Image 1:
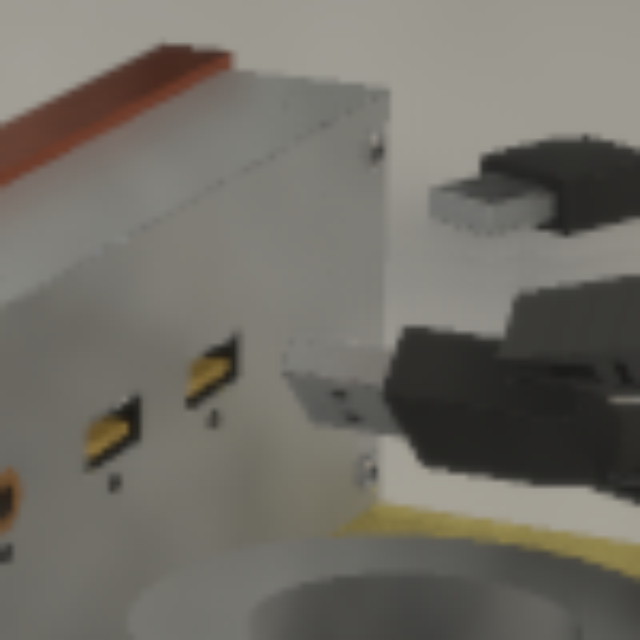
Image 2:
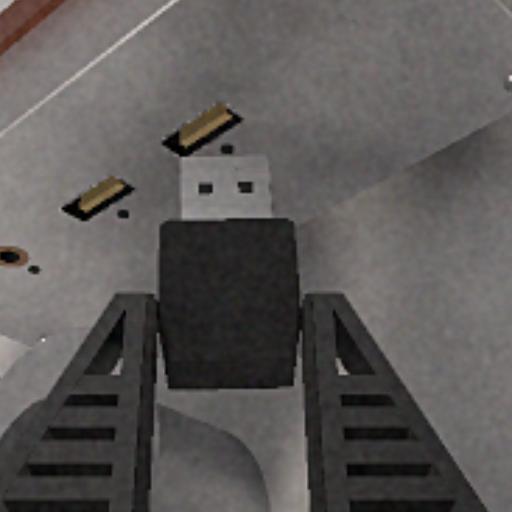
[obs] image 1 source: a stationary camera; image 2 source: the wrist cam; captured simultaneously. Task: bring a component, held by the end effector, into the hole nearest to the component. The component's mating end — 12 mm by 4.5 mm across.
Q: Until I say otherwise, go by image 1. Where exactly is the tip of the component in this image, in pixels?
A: (301, 379)
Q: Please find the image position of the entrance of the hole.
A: (213, 371)
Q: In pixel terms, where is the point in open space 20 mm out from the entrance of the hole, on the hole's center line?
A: (395, 399)
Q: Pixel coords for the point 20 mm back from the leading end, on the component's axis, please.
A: (487, 407)
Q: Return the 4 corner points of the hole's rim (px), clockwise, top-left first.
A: (187, 364), (239, 332), (238, 377), (186, 410)
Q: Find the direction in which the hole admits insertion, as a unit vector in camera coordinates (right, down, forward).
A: [-0.79, -0.13, 0.59]
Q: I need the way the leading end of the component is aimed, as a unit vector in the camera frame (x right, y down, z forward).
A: [-0.80, -0.13, 0.58]
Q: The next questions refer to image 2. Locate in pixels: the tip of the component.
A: (224, 165)
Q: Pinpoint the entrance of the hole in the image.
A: (201, 131)
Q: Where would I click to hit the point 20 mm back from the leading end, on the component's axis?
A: (228, 289)
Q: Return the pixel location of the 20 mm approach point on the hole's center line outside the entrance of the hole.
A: (199, 246)
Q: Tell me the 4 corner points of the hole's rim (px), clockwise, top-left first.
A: (159, 143), (220, 102), (244, 119), (183, 158)
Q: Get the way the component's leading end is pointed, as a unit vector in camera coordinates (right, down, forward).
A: [-0.03, -0.76, 0.65]
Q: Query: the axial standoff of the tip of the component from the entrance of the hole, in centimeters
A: 0.8
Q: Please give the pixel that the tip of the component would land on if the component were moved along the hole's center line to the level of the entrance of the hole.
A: (224, 121)
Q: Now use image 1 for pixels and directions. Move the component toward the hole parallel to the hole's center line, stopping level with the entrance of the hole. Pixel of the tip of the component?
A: (229, 368)
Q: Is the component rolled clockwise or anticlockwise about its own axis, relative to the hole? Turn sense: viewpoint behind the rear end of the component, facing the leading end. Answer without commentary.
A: clockwise
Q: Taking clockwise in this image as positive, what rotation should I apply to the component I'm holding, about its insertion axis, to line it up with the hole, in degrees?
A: -44°
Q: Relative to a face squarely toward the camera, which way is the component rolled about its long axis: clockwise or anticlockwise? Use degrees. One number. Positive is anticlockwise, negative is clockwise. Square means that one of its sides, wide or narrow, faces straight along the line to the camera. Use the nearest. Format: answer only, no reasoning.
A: -25
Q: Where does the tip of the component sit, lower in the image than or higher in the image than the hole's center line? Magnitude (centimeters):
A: 0.1 cm higher
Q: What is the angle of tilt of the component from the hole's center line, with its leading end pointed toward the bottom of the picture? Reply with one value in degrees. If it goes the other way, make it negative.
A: 0
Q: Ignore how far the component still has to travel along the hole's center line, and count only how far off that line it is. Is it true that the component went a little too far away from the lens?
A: Yes
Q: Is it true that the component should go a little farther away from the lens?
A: No
